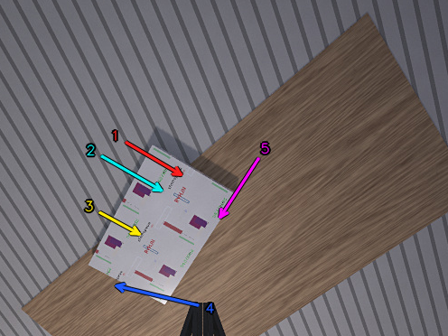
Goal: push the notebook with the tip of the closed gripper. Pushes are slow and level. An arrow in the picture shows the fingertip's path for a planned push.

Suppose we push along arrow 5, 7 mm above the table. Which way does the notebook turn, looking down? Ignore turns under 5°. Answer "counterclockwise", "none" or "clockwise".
clockwise
